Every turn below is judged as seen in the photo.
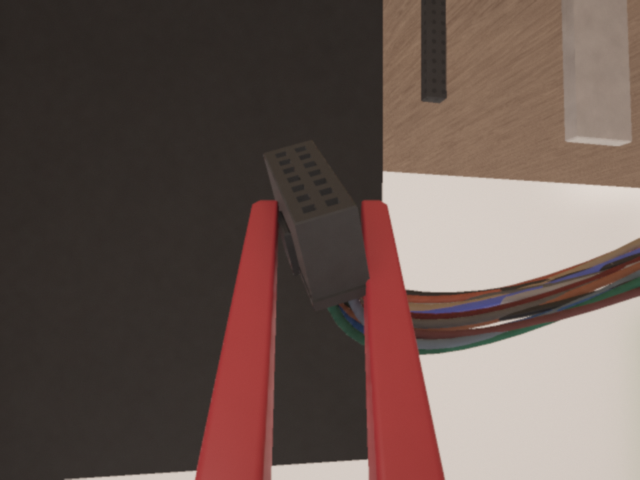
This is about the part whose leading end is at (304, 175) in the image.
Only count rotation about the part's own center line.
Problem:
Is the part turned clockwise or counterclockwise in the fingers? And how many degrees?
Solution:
counterclockwise, 14 deg
